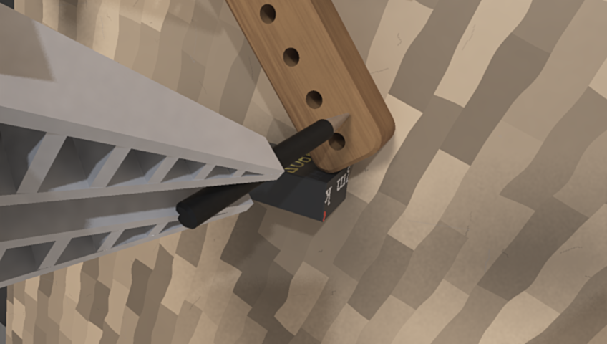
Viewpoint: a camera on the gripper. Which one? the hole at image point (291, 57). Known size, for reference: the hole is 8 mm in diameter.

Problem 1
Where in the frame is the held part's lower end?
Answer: (348, 114)

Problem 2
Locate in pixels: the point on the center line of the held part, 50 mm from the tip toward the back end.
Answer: (272, 161)

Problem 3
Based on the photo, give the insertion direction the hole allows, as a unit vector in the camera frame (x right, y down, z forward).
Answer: [0.44, -0.32, 0.84]

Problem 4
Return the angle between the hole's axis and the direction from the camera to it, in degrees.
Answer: 28.5 deg

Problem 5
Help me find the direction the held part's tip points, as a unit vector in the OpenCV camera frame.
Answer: [0.58, -0.41, 0.70]

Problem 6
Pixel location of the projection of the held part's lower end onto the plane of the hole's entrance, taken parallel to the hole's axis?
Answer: (349, 113)

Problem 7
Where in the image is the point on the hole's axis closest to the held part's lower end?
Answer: (289, 57)

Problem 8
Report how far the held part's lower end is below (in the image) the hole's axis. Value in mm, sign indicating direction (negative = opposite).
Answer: +30.4

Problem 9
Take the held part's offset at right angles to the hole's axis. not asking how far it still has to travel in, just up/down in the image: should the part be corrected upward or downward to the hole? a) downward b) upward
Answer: b

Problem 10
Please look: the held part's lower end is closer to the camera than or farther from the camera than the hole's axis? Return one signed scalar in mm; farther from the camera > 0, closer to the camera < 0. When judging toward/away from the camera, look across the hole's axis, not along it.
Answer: -16.9

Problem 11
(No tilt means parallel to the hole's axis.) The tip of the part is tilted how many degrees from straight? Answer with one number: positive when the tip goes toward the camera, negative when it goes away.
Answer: +11.6°

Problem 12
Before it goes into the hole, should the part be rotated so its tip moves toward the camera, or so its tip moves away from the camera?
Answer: It should be rotated so its tip moves away from the camera.

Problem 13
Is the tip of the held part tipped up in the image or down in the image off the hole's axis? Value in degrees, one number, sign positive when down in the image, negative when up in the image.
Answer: -3.2
